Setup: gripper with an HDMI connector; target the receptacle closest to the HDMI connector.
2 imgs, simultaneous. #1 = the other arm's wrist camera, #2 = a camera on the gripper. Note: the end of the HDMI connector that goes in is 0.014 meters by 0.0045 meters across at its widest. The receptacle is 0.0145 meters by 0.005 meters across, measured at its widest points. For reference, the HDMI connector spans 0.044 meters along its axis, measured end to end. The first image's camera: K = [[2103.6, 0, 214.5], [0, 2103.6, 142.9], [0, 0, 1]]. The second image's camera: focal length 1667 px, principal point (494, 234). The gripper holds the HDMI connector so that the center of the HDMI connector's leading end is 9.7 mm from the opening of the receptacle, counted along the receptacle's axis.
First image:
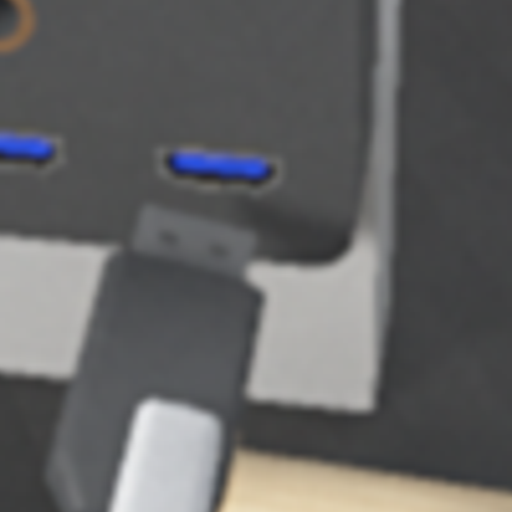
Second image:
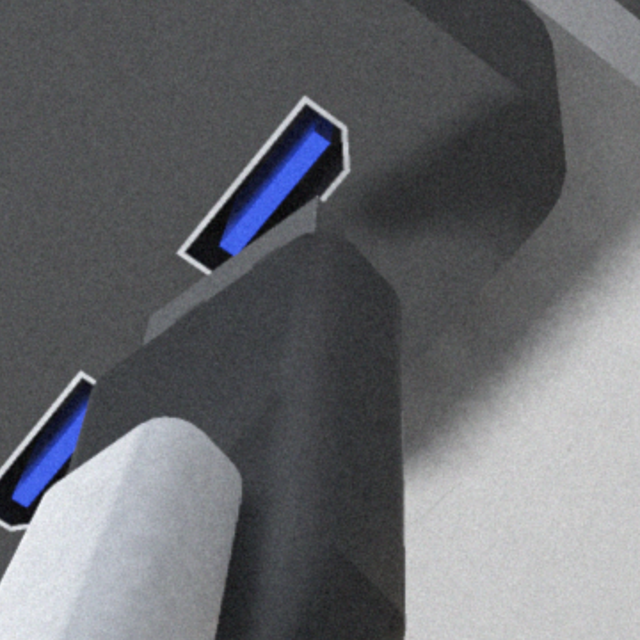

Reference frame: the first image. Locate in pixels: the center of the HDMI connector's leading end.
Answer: (196, 229)
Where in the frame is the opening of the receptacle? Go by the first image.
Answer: (218, 170)
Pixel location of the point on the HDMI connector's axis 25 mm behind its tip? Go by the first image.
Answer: (157, 393)
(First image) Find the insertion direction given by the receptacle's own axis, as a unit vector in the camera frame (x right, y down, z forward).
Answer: [0.17, -0.66, 0.73]
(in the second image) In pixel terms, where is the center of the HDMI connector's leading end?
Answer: (256, 279)
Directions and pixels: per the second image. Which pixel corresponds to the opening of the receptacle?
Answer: (272, 199)
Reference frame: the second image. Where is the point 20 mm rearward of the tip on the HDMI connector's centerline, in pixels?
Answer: (229, 457)
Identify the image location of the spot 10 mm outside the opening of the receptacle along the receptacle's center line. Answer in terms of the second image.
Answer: (254, 262)
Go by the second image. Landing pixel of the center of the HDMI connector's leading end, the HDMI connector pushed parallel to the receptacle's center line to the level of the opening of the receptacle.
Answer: (273, 216)
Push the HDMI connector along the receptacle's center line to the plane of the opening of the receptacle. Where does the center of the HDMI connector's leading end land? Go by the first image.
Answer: (210, 174)
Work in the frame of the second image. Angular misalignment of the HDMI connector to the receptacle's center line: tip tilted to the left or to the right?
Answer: left
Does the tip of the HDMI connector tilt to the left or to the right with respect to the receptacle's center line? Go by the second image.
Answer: left
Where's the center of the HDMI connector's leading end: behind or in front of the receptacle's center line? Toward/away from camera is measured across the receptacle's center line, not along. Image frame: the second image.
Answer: behind
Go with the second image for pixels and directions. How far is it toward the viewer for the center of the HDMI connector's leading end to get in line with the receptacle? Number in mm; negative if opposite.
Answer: 1
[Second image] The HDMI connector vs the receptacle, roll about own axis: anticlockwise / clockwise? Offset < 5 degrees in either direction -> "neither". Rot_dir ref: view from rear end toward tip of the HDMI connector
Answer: clockwise
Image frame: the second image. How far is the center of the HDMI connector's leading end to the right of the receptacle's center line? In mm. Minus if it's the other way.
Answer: 0
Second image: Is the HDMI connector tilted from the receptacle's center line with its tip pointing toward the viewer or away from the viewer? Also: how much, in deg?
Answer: toward, 1 degree
